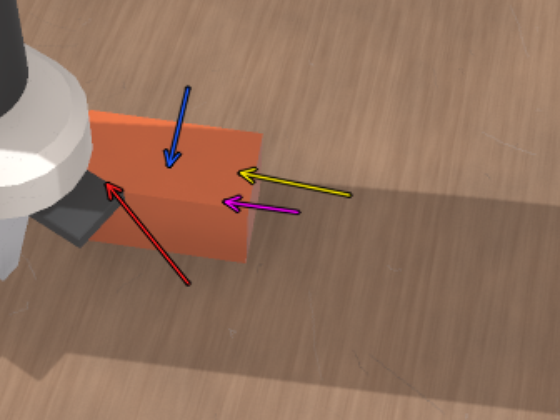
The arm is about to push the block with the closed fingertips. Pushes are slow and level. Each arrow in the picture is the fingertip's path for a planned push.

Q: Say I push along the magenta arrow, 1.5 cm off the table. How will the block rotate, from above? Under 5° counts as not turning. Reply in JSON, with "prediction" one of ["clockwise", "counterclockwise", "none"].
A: {"prediction": "none"}
